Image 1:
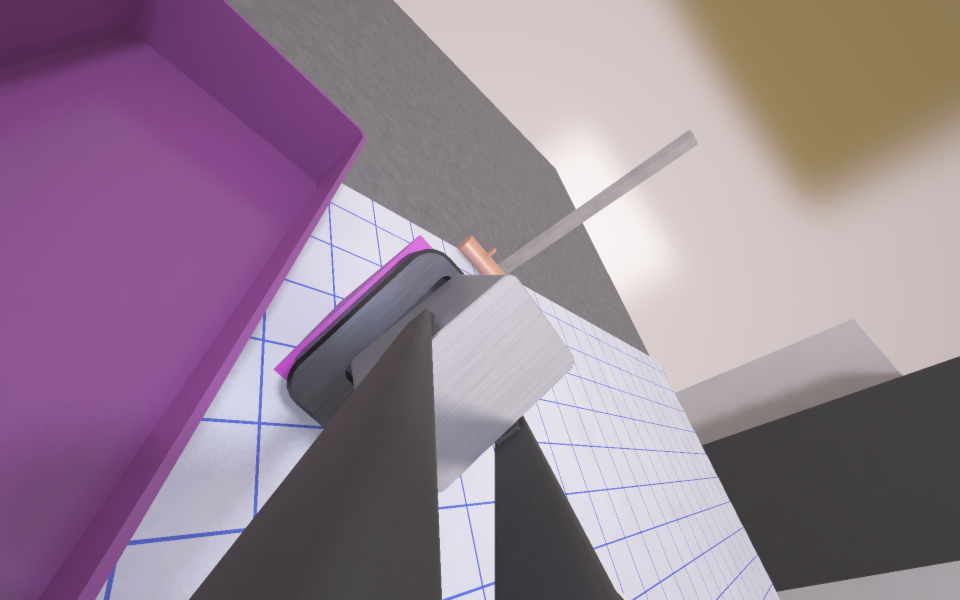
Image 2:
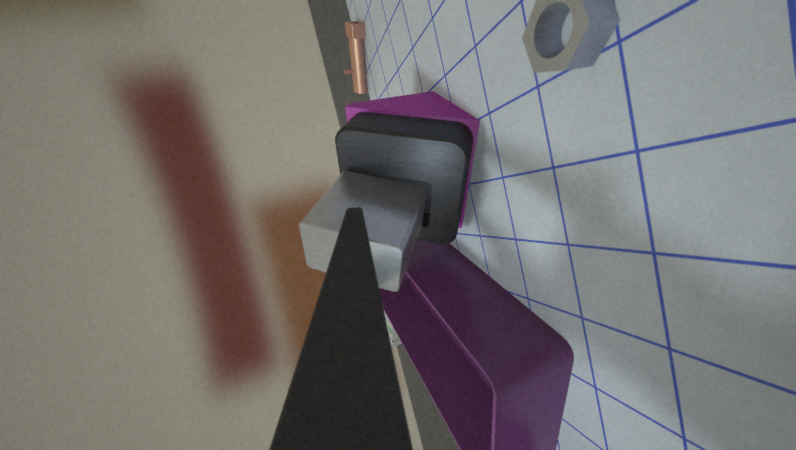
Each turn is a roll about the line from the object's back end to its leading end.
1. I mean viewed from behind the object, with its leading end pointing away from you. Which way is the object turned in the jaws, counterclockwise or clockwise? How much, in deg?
clockwise, 4°
